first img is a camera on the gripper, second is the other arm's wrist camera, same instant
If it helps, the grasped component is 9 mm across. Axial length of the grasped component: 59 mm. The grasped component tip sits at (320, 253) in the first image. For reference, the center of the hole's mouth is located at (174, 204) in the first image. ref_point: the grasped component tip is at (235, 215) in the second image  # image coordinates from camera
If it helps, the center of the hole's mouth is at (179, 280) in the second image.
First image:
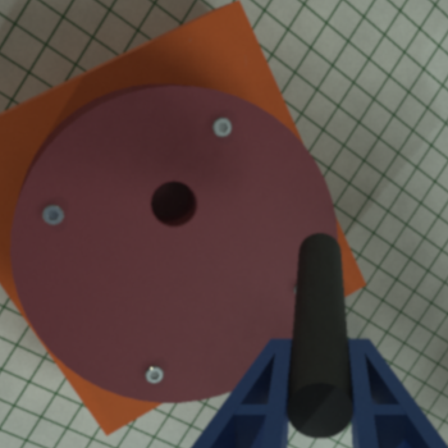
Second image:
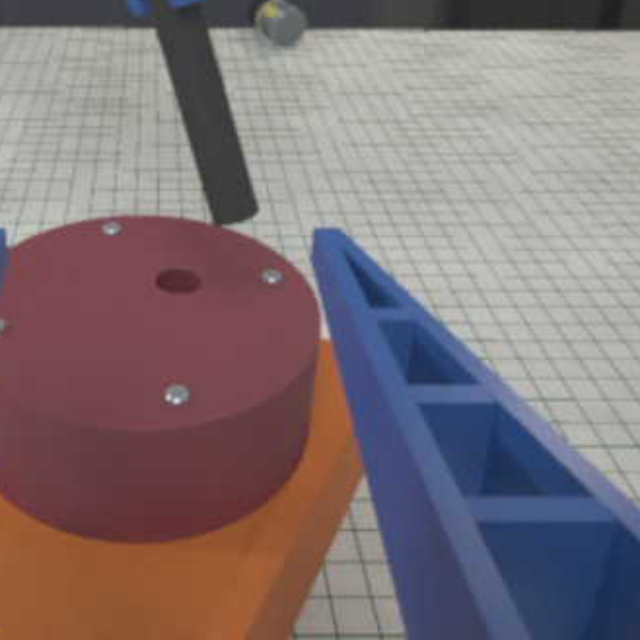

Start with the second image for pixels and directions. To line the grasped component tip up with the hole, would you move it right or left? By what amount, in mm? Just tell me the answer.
Left, 11.2 mm
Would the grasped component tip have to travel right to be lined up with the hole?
No
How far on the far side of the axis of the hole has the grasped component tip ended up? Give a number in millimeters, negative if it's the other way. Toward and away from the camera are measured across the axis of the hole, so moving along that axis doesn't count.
-23.9
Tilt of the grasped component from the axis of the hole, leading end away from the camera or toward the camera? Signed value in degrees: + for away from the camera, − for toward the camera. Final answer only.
-11
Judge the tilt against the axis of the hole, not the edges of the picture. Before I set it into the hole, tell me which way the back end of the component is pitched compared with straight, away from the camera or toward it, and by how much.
Away from the camera by 11°
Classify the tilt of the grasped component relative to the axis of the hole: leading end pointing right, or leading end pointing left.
Right
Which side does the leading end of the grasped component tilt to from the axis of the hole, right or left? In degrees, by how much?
Right, 18 degrees
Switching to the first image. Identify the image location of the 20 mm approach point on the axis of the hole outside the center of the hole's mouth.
(188, 220)
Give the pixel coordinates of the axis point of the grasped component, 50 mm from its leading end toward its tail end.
(320, 376)
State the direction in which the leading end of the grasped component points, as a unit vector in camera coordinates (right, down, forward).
[0.00, -0.42, 0.91]
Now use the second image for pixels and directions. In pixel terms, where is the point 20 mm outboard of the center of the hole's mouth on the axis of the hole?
(180, 202)
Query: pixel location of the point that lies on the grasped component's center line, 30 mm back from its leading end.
(191, 62)
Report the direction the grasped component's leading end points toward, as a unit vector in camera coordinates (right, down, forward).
[0.29, 0.93, 0.24]
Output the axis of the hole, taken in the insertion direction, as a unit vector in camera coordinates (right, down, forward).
[-0.01, 0.89, 0.45]
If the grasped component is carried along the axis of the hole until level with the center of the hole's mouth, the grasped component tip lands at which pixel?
(228, 348)
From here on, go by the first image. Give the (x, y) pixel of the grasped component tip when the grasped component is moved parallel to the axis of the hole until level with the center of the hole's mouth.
(278, 224)
